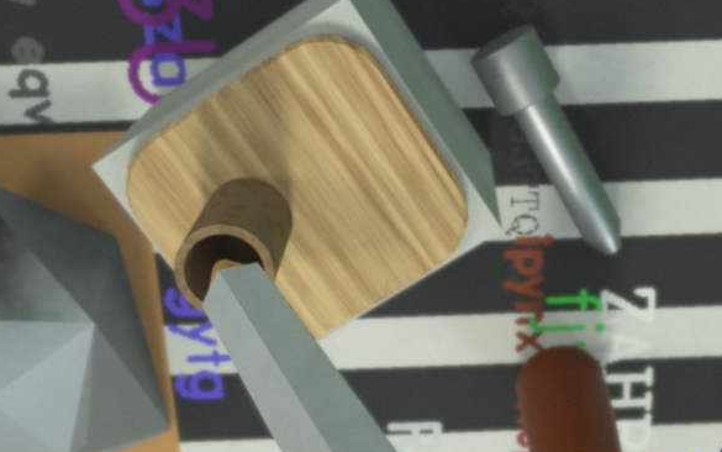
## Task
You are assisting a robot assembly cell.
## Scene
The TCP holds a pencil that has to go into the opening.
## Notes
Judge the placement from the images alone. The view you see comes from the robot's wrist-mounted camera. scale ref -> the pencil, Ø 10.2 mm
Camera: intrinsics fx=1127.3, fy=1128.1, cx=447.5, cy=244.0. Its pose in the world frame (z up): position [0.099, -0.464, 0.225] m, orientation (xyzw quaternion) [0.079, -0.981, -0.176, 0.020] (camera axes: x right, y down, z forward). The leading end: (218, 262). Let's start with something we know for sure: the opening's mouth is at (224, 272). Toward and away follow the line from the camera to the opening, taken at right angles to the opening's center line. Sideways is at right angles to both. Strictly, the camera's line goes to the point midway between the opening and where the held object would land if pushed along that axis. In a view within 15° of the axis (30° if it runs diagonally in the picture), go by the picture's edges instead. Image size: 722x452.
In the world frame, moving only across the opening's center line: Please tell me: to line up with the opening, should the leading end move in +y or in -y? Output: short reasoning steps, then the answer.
Move right ≈ 1.3 mm, along [-0.95, 0.31, 0.00]
Move away from the camera ≈ 3.2 mm, along [0.31, 0.95, 0.00]
y: 1.3 × 0.31 + 3.2 × 0.95 = 3.4 mm
So: +y

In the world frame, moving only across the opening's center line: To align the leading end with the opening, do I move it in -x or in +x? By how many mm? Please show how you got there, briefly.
Move right ≈ 1.3 mm, along [-0.95, 0.31, 0.00]
Move away from the camera ≈ 3.2 mm, along [0.31, 0.95, 0.00]
x: 1.3 × -0.95 + 3.2 × 0.31 = -0.2 mm
So: -x, 0.2 mm

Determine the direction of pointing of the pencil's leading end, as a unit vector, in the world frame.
[0.37, 0.06, -0.93]

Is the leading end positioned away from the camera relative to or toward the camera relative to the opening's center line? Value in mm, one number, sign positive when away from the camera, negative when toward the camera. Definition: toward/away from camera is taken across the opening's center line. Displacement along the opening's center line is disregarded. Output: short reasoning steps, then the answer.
Leading end at (218, 262), opening at (224, 272)
Gap along the axis ≈ 4.9 mm
Pushed straight in, it lands at (224, 249)
Its miss has a component of 20.4 px toward the camera
Scale that way ≈ 6.39 px/mm
Offset = 20.4 / 6.39 = 3.2 mm
So: -3.2

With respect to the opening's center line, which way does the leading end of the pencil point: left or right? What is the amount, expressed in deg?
left, 20 degrees

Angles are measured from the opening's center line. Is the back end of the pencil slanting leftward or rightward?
It slants rightward.

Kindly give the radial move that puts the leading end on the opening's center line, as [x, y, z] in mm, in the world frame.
[-0.3, 3.5, 0.0]

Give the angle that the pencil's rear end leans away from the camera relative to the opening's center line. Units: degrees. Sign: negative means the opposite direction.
-11

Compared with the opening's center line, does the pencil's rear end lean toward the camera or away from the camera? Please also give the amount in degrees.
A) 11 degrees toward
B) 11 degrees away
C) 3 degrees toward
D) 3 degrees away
A

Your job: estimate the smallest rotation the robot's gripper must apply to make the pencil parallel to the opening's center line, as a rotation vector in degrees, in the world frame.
[-4, 22, 0]

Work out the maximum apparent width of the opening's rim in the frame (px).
82 px

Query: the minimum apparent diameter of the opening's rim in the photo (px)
74 px

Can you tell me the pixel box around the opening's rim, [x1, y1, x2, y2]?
[183, 234, 264, 309]

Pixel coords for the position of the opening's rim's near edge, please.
(240, 238)

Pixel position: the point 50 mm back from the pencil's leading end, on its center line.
(323, 426)

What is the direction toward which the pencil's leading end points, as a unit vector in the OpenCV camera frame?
[-0.39, -0.32, 0.86]

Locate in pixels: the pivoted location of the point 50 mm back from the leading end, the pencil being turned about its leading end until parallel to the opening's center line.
(127, 447)
